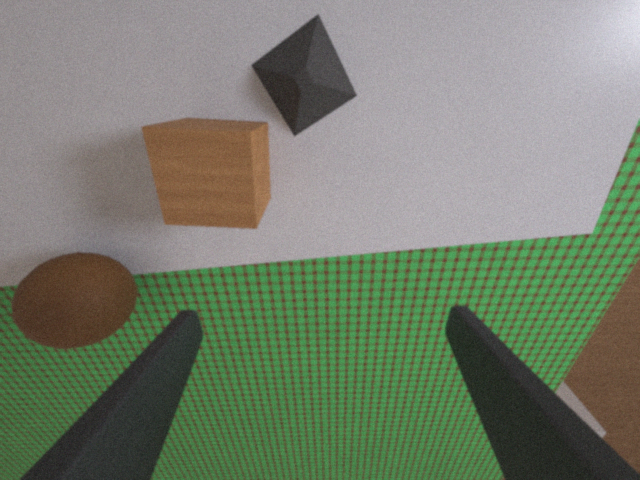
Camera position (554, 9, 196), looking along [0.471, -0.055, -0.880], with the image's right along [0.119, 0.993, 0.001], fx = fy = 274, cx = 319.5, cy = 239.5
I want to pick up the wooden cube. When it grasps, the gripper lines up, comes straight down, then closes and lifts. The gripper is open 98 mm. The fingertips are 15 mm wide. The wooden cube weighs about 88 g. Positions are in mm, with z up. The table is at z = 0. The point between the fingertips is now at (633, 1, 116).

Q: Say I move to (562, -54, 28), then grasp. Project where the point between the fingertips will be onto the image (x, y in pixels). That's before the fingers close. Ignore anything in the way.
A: (210, 122)

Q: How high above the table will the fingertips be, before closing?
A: 28 mm

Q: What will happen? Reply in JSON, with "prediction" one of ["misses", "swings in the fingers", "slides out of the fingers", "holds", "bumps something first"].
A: {"prediction": "holds"}
